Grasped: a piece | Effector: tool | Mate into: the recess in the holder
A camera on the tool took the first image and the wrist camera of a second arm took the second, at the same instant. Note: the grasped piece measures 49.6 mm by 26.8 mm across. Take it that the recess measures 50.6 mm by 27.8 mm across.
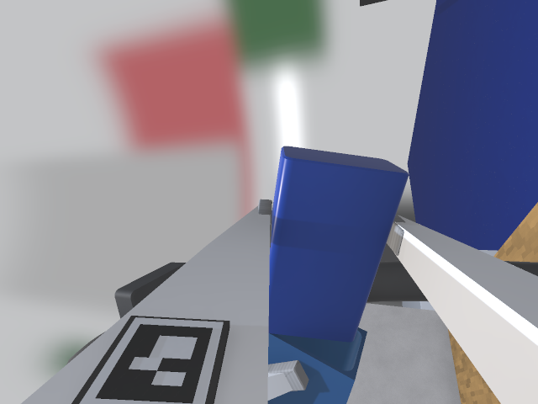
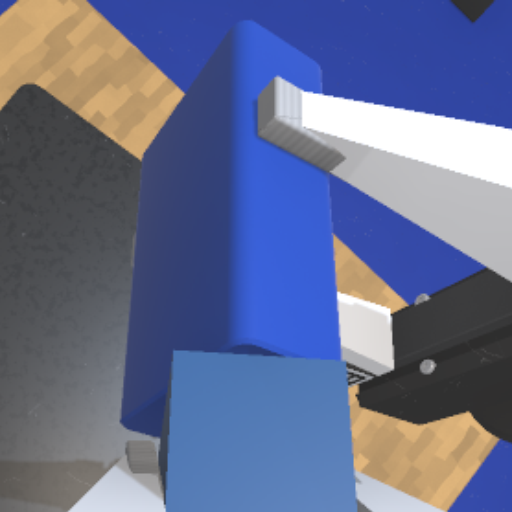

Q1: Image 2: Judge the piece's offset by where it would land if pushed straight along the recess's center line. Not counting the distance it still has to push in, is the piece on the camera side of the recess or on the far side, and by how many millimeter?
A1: On the camera side, 5.1 mm.

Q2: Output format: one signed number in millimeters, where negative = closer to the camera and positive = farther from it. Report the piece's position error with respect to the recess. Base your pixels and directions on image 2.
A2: -5.1

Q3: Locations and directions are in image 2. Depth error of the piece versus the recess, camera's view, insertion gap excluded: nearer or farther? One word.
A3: nearer

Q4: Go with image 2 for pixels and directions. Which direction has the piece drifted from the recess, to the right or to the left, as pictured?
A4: It has drifted to the left.

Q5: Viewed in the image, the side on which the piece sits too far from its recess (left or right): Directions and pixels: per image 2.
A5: Left
